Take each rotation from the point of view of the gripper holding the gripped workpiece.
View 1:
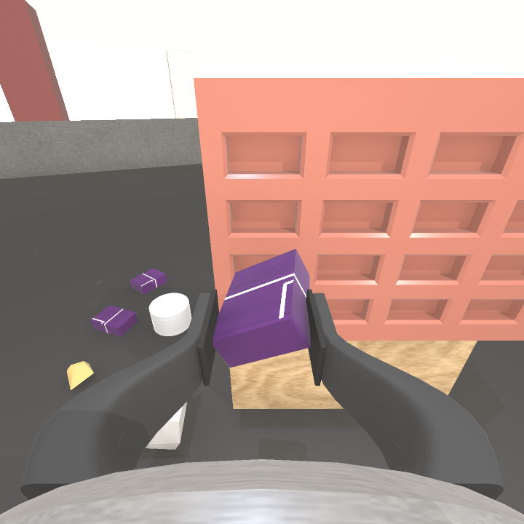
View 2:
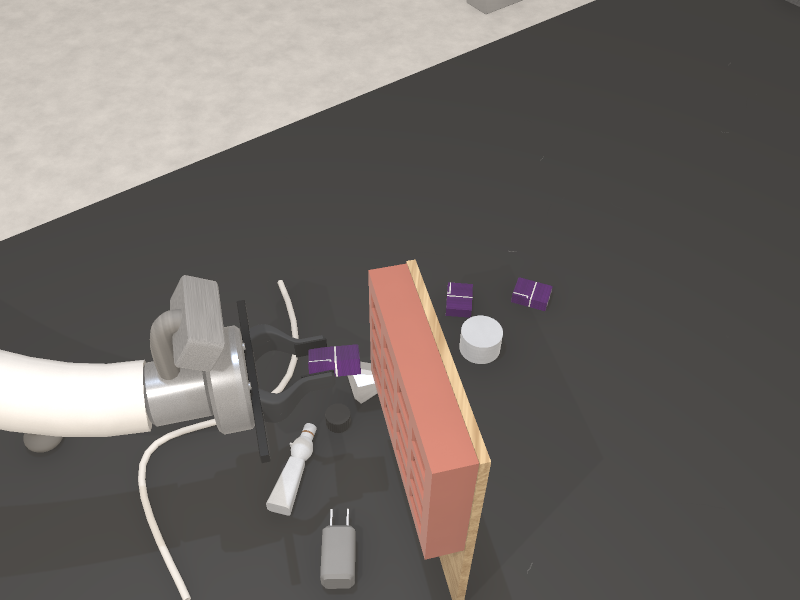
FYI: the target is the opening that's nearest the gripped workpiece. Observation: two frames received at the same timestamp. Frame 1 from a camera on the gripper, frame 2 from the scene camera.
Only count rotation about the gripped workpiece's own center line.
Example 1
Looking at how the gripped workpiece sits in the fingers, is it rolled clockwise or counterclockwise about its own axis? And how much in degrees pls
counterclockwise, 28.2°
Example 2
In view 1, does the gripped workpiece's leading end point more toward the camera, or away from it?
away
